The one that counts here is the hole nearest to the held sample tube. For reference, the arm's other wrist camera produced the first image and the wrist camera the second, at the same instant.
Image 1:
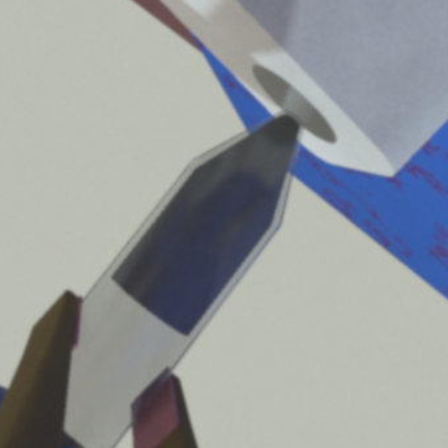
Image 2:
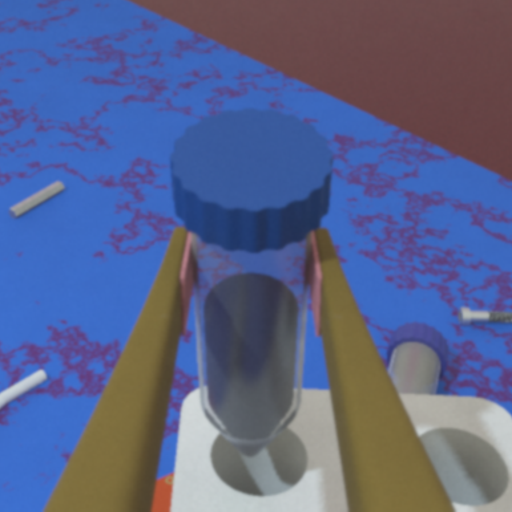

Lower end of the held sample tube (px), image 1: (292, 118)
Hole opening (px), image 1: (293, 104)
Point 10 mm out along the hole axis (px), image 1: (260, 139)
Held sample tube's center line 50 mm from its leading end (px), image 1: (149, 306)
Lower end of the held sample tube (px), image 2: (250, 446)
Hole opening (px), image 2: (259, 455)
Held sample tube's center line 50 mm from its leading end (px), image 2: (250, 308)
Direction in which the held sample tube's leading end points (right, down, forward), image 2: [0.00, 0.81, 0.59]
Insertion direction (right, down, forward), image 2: [-0.06, 0.91, 0.41]
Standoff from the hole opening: 0.0020 m
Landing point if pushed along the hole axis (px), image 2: (249, 452)
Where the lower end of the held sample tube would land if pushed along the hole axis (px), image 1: (299, 111)
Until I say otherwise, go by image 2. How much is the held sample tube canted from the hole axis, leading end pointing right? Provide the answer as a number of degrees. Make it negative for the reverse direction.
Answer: 2
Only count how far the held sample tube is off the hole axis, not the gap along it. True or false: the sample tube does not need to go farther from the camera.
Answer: True
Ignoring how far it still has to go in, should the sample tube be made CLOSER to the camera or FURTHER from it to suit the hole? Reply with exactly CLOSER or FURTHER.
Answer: CLOSER
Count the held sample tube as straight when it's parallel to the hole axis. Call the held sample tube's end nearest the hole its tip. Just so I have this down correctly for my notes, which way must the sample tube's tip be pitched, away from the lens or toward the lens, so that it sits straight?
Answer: Toward
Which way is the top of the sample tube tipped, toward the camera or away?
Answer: toward
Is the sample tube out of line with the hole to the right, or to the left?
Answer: left
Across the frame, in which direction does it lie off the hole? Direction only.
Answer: left
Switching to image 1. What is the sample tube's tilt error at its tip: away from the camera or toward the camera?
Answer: The tip is off by 11° away from the camera.
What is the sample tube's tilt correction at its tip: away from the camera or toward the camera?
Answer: The tip needs 11° toward the camera.
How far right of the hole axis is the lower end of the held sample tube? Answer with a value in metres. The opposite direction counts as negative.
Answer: 0.0020
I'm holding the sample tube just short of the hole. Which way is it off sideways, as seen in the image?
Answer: Right.
